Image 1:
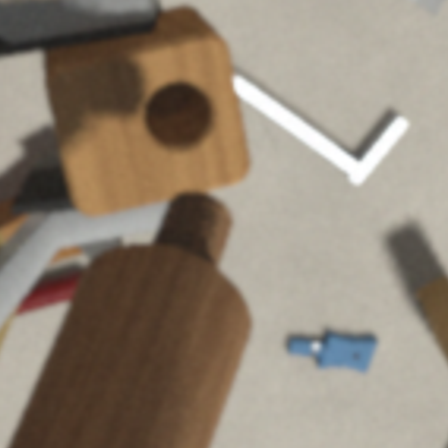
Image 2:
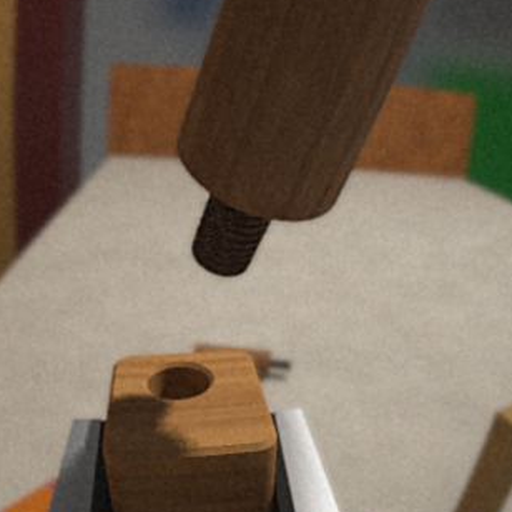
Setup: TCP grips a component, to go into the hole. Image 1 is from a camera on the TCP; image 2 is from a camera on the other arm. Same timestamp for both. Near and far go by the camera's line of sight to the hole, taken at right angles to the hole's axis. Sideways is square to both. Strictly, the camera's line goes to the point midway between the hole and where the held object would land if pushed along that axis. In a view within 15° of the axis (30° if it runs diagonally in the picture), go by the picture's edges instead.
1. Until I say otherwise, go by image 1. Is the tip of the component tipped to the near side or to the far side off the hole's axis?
Near side
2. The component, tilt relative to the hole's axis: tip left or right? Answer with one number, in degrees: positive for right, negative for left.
29
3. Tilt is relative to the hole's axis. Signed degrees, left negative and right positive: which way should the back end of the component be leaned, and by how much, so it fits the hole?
+29°
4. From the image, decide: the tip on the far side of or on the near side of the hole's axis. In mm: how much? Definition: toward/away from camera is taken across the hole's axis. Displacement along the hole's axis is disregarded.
Far side, 7.0 mm
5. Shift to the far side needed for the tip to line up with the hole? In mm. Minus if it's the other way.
-7.0
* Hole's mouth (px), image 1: (178, 115)
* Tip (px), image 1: (200, 215)
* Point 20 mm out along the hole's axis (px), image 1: (199, 155)
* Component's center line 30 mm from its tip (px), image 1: (137, 378)
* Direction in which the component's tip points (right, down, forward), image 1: [0.38, -0.66, 0.64]
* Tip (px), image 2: (220, 255)
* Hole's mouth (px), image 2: (178, 379)
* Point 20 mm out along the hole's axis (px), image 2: (172, 273)
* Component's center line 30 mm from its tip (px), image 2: (290, 87)
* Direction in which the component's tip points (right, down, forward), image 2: [-0.24, 0.73, 0.65]
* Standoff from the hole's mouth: 23.2 mm
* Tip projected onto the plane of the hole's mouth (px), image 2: (222, 382)
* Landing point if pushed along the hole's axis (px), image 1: (176, 161)
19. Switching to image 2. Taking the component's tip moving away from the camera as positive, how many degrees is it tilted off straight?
27°
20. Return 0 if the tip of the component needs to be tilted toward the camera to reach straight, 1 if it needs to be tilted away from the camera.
0
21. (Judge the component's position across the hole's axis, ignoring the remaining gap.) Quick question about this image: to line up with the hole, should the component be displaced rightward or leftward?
It should be displaced leftward.
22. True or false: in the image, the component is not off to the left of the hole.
True
